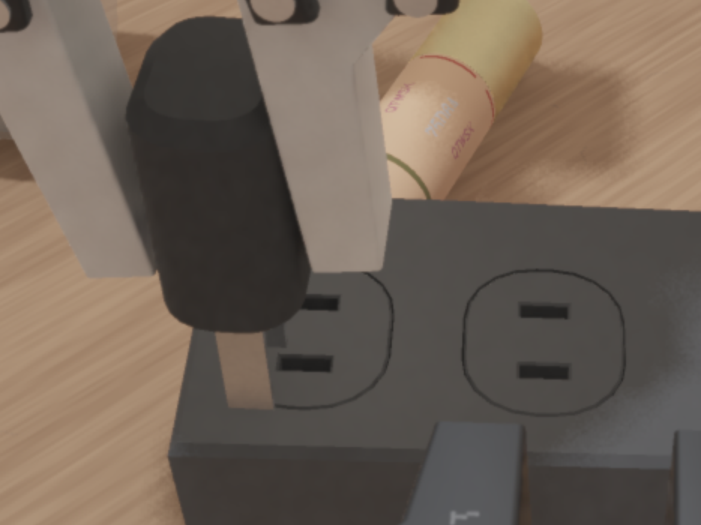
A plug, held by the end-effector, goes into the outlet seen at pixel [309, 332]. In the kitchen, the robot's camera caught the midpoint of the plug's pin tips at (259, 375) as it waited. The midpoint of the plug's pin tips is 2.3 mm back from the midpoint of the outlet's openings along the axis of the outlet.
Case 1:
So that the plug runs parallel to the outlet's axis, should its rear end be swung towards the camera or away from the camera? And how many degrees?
2.9° towards
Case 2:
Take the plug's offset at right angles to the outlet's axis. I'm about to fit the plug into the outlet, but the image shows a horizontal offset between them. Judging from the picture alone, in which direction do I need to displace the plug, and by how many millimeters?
Right, 8 mm.
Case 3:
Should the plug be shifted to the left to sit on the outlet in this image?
No
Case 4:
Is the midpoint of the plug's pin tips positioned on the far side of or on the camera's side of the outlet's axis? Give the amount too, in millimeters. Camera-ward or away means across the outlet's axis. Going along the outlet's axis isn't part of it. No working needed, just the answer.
10 mm to the camera's side
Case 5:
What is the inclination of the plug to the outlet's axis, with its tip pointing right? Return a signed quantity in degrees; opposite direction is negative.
-0.7
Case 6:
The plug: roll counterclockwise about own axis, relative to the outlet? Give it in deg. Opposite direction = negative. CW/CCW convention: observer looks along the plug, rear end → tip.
-1.8
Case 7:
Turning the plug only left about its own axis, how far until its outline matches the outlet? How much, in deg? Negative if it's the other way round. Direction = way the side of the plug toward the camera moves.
-1.8
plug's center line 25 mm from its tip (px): (238, 241)
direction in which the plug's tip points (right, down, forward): [-0.09, 0.64, 0.76]
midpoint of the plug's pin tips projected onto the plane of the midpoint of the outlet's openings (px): (261, 385)
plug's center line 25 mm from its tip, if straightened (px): (237, 248)
